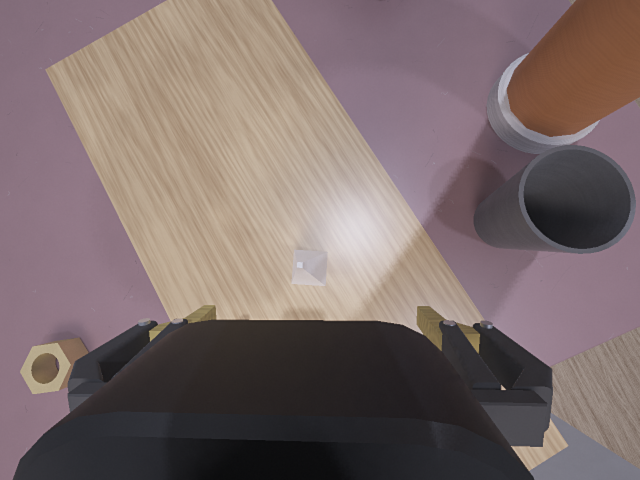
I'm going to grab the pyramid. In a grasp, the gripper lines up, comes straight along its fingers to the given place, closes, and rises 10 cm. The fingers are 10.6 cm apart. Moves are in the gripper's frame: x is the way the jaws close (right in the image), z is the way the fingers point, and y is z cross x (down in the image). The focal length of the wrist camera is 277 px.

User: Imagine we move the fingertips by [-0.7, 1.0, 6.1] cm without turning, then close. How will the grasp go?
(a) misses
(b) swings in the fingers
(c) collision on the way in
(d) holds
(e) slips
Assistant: a
